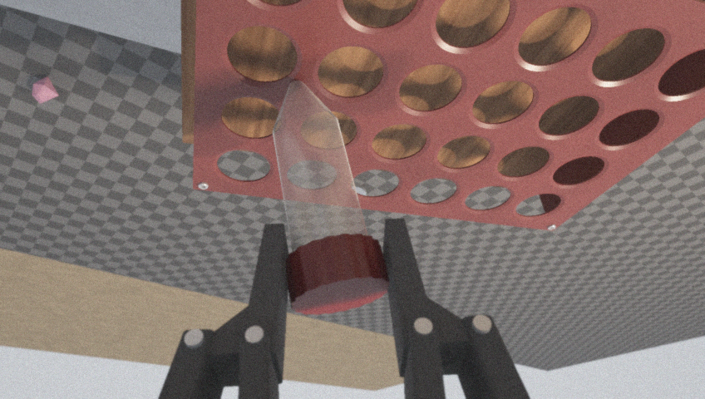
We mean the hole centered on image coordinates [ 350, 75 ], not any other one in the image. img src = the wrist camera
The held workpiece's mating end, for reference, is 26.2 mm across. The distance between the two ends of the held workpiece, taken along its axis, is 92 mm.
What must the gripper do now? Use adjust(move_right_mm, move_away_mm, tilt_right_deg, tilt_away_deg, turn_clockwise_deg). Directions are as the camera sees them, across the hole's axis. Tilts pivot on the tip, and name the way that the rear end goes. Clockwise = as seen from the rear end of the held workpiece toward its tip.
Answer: adjust(22.7, -3.6, -9, -4, 0)
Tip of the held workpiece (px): [296, 86]
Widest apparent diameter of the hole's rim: 66 px
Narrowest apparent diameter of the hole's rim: 51 px
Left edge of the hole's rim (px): [317, 76]
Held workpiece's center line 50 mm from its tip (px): [318, 186]
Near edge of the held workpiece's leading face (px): [296, 80]
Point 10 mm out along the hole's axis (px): [352, 92]
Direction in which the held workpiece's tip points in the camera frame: [-0.21, -0.85, 0.48]
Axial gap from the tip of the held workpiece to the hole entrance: 1.8 mm
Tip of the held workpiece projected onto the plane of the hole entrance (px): [296, 83]
